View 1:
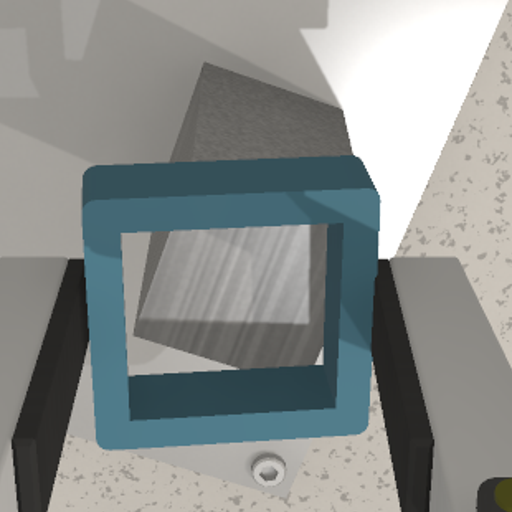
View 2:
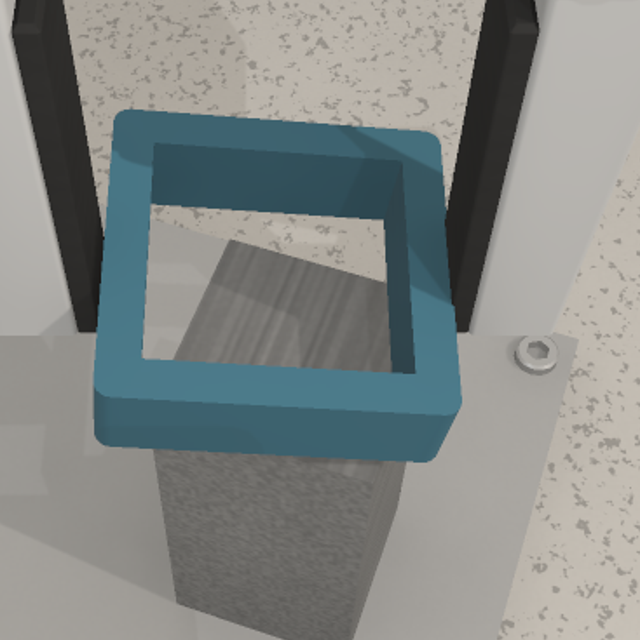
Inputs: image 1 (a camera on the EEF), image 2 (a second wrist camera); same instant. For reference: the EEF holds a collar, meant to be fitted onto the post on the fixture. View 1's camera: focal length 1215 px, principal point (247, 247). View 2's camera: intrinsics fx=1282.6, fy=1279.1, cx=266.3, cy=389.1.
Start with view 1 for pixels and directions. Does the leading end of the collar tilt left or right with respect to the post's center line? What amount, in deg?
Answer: 6 degrees left
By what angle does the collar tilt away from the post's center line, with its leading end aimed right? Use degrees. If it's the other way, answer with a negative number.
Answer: -6
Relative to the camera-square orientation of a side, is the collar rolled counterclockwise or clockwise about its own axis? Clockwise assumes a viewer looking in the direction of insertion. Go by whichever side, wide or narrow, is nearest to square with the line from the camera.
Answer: Clockwise
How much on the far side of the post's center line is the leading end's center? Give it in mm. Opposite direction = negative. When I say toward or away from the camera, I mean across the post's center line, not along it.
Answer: -2
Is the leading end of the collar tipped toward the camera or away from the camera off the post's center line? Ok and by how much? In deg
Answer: 2 degrees toward
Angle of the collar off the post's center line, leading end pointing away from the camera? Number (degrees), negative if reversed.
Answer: -2
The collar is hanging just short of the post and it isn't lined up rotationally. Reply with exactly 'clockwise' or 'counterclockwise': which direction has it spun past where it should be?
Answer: counterclockwise
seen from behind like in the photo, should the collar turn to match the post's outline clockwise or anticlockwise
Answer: clockwise
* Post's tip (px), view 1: (249, 285)
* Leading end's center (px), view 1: (225, 284)
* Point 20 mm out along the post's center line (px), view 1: (250, 364)
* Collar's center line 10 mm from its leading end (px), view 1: (233, 324)
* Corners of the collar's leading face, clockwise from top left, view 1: (81, 165), (364, 153), (352, 389), (97, 404)
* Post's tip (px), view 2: (297, 353)
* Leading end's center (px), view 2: (268, 310)
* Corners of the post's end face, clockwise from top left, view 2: (229, 238), (438, 297), (373, 483), (147, 413)
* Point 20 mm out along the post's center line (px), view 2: (301, 233)
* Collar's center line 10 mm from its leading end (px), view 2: (279, 253)
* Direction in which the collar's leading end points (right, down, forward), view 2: [-0.11, 0.49, 0.87]
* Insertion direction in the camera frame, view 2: [0.00, 0.53, 0.85]
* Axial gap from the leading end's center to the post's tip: 4 mm
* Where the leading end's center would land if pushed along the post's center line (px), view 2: (268, 334)
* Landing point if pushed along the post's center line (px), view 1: (226, 268)
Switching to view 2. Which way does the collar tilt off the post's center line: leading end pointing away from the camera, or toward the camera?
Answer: Away
